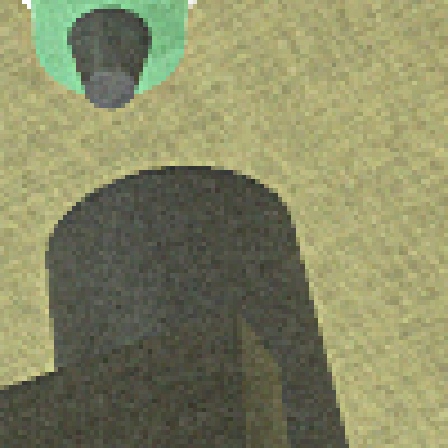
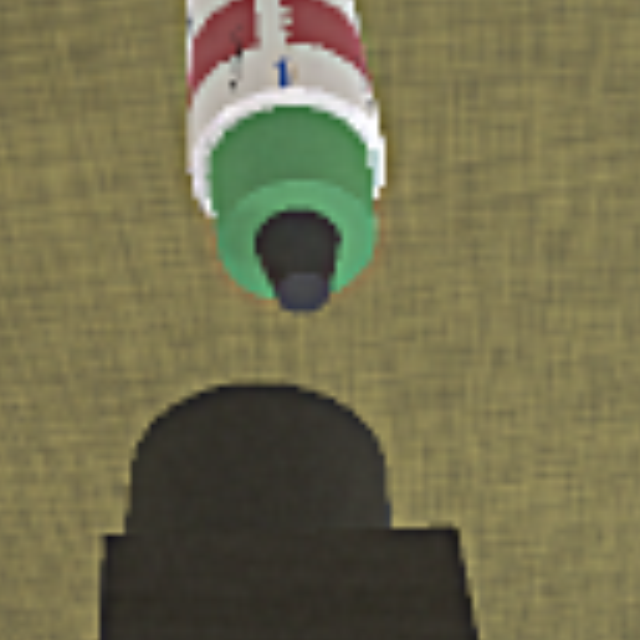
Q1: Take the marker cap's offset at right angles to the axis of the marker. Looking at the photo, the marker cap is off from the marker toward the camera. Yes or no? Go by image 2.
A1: Yes

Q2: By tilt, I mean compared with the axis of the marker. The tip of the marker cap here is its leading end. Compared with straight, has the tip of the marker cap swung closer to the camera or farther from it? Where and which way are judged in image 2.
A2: farther

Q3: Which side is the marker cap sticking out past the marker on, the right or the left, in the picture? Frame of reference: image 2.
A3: left

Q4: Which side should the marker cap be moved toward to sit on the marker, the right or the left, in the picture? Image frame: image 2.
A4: right
